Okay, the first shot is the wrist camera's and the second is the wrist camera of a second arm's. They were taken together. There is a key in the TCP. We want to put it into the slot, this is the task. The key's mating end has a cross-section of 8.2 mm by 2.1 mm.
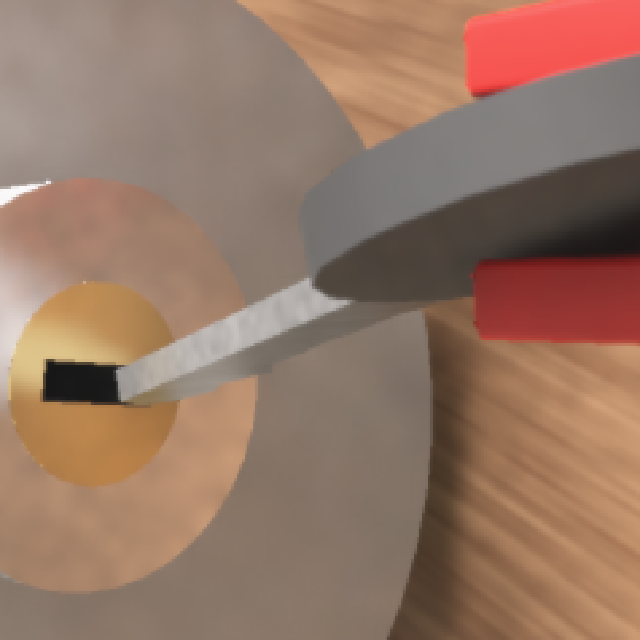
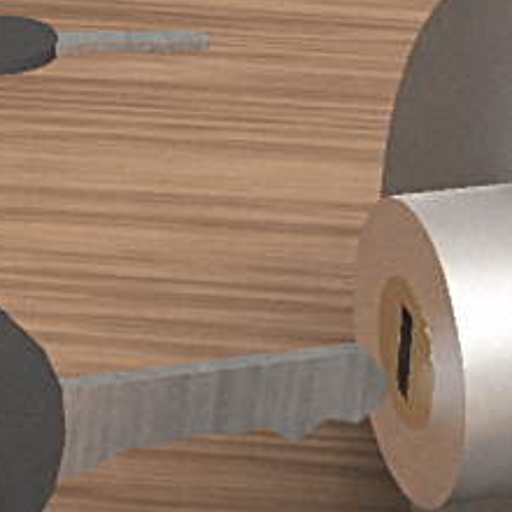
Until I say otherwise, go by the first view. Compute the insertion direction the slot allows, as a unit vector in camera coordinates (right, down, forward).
[-0.62, 0.03, 0.78]

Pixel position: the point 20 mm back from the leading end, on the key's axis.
(305, 323)

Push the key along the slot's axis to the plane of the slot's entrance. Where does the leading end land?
(137, 387)

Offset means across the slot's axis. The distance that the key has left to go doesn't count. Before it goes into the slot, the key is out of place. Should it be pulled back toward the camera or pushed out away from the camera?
Pulled back

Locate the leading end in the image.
(153, 388)

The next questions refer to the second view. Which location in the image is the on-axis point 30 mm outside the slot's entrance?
(74, 400)

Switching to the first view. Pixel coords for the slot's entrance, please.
(98, 383)

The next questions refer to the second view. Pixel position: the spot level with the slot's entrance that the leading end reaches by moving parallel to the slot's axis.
(402, 382)

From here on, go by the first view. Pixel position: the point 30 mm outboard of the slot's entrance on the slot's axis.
(411, 406)

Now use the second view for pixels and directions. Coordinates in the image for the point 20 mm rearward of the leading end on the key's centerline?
(187, 412)

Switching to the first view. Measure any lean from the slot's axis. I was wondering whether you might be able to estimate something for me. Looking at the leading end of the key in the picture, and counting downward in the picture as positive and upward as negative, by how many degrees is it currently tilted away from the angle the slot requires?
+12°

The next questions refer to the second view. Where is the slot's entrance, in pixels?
(404, 352)

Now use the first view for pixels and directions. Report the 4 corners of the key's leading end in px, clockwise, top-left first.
(135, 375), (166, 372), (171, 401), (140, 405)

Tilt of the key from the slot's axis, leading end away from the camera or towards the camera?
Away

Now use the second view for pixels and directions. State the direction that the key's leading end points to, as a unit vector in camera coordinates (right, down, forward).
[0.82, -0.07, 0.57]

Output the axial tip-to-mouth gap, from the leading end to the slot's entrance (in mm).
2.0

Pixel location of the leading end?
(381, 385)

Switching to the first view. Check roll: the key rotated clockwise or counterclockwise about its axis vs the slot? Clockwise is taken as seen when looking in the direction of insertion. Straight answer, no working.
Counterclockwise

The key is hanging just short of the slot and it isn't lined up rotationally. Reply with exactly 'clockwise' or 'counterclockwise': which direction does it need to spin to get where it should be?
clockwise
